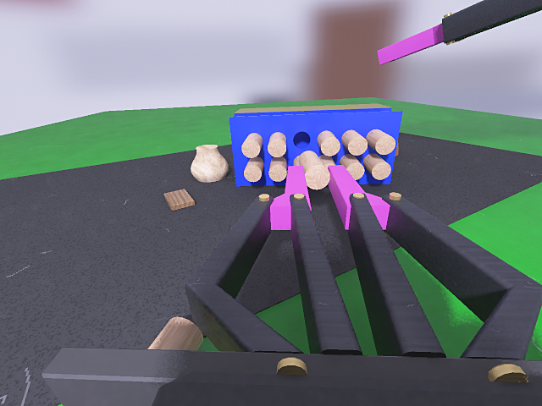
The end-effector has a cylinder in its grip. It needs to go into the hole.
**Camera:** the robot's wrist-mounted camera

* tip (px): (308,160)
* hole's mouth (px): (301,140)
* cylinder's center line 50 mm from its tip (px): (317,177)
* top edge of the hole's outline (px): (302,131)
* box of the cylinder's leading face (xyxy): [298, 150, 318, 169]
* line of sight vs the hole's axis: 13 degrees
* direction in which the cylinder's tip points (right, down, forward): [0.03, -0.35, 0.94]
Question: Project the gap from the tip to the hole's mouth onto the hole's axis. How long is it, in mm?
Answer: Unclear when looking along the axis: probably 22 to 47 mm. A side view would settle it.
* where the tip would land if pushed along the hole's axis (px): (305,148)
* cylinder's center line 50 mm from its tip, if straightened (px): (314,184)
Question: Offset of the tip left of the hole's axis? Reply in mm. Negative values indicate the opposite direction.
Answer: -4
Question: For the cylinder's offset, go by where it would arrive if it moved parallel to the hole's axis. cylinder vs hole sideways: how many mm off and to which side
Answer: 4 mm, right
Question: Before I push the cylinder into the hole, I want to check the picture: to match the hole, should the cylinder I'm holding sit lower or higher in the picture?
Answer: higher
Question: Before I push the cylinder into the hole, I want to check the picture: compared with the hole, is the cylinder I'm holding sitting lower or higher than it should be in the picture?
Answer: lower
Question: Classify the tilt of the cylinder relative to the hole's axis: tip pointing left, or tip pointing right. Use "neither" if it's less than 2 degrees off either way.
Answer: neither
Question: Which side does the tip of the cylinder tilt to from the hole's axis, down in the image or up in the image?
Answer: down
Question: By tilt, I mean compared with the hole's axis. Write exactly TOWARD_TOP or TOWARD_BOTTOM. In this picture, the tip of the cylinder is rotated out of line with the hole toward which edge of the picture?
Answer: TOWARD_BOTTOM
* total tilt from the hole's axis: 6 degrees
